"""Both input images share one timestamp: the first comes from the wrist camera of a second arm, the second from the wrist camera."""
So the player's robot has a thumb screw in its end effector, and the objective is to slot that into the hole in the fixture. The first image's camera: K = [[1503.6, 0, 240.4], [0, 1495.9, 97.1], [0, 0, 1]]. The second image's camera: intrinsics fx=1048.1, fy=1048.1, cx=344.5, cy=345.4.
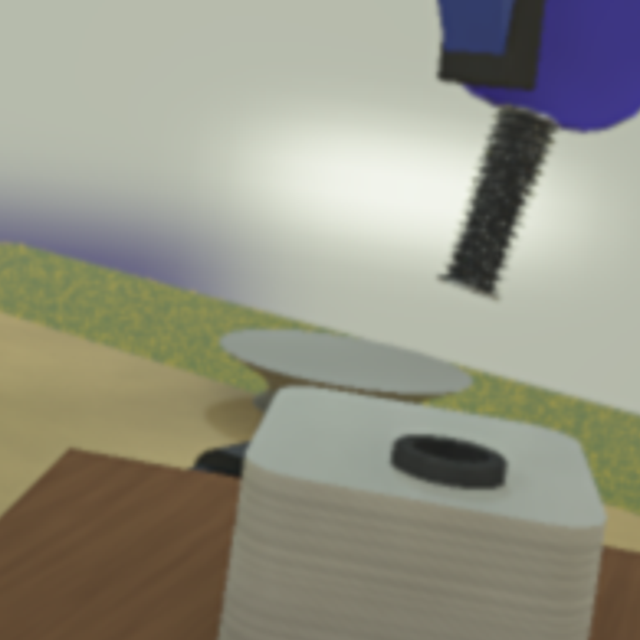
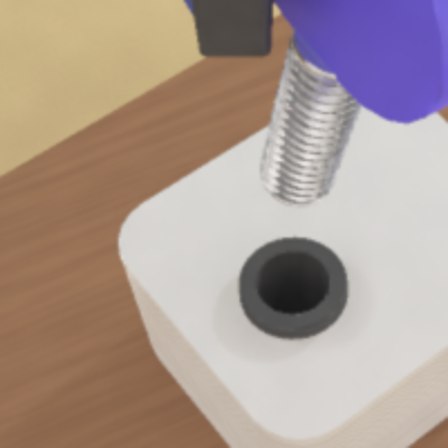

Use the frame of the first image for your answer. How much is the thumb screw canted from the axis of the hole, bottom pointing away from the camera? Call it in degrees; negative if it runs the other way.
-7
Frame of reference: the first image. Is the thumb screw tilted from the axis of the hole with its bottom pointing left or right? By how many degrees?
10° left
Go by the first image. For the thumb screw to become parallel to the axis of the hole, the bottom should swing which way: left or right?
Right
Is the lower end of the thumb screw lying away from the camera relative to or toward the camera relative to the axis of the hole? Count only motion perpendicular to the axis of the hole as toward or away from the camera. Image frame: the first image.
Away
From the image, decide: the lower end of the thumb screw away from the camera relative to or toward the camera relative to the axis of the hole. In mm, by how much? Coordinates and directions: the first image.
2 mm away
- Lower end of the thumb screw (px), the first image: (467, 290)
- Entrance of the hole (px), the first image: (450, 450)
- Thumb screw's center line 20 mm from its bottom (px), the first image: (513, 157)
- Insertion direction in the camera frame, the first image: [-0.14, 0.99, 0.03]
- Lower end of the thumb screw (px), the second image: (296, 176)
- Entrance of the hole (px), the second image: (292, 281)
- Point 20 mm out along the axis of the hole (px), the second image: (286, 201)
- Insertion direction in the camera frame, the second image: [0.00, 0.47, 0.89]
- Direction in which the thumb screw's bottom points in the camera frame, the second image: [-0.20, 0.39, 0.90]
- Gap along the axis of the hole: 22 mm
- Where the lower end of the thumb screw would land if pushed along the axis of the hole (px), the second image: (302, 268)
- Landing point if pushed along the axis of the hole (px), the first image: (444, 444)
